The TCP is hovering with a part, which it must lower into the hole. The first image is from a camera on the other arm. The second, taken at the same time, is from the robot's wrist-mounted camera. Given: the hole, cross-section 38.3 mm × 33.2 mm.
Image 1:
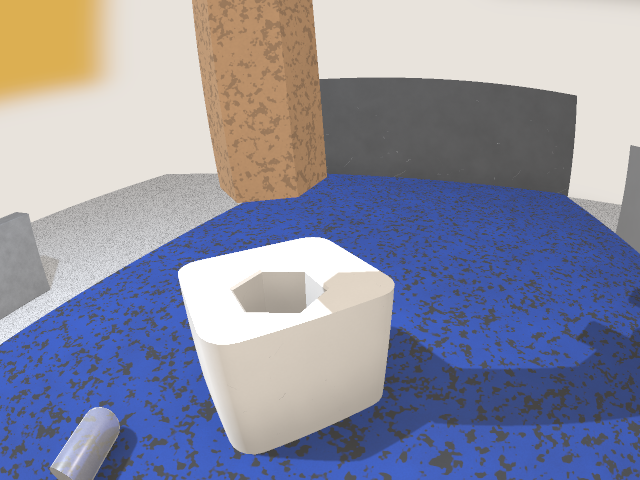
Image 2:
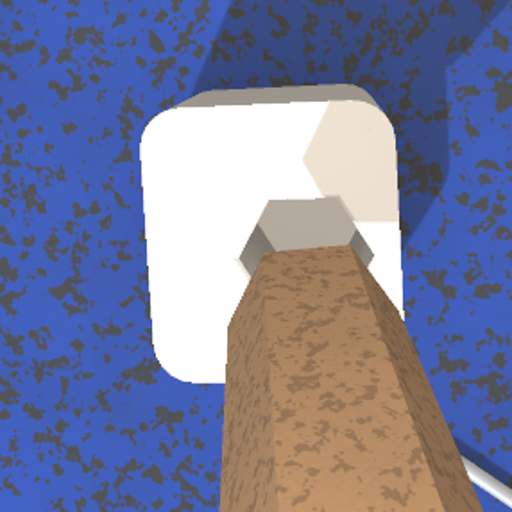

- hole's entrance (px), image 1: [278, 288]
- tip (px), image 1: [272, 181]
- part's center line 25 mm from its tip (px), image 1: [263, 110]
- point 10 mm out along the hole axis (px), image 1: [276, 265]
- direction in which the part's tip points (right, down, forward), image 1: [0.08, 0.87, 0.49]
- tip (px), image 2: [312, 317]
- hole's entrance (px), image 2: [305, 257]
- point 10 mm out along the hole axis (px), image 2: [305, 269]
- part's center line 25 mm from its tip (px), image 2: [324, 384]
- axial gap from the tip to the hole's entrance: 43.2 mm
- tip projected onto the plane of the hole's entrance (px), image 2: [314, 257]
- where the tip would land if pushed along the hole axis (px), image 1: [280, 291]

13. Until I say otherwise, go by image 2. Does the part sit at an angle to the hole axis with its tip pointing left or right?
left

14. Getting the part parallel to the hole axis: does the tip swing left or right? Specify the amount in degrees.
6 degrees right

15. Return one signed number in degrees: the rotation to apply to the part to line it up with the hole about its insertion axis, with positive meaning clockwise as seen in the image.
2

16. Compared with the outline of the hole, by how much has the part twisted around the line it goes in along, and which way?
Anticlockwise, 2°.

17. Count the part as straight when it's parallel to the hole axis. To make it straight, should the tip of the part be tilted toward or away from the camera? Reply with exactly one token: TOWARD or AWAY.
AWAY

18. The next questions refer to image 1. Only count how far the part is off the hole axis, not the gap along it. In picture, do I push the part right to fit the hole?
No

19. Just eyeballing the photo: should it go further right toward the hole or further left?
It should go further left.
